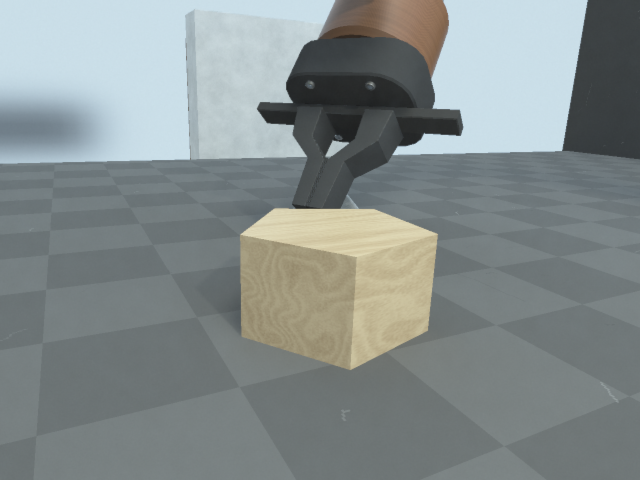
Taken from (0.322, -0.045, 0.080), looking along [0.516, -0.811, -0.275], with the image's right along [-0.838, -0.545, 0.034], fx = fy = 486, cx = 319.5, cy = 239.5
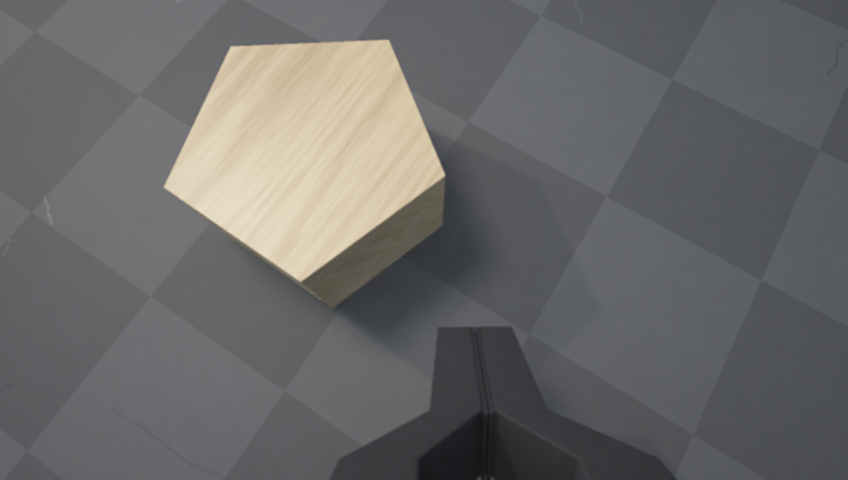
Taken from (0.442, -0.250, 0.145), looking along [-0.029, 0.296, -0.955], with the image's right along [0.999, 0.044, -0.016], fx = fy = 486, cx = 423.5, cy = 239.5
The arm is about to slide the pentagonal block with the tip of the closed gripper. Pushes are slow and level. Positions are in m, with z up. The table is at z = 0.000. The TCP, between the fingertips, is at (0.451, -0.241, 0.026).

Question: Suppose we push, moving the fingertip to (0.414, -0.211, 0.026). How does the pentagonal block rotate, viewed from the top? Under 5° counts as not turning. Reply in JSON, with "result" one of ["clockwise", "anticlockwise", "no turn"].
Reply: {"result": "clockwise"}

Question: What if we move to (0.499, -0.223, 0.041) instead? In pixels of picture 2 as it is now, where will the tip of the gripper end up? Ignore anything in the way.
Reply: (700, 273)
